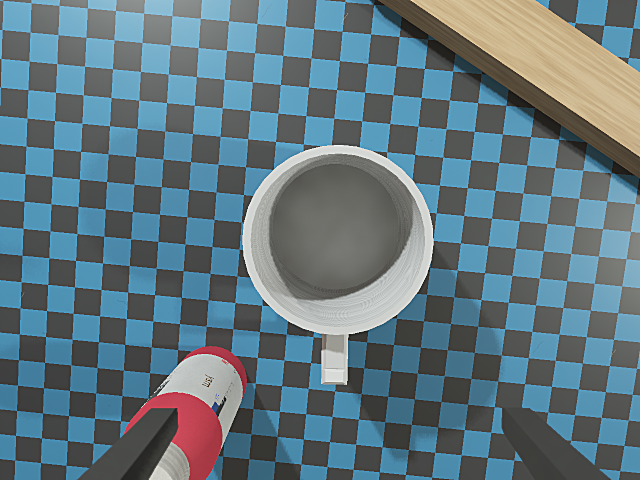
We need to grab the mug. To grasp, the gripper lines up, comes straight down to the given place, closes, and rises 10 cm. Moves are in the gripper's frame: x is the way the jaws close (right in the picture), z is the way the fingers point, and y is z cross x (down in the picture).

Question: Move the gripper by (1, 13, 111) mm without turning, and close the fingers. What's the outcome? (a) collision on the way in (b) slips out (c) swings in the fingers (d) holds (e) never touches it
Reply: d

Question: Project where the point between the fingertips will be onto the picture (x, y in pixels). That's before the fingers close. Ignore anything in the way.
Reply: (337, 341)

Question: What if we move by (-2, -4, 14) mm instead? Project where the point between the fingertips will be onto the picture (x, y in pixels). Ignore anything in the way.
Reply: (329, 384)

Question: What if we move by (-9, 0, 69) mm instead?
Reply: (313, 340)

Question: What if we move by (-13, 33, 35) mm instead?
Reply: (298, 465)
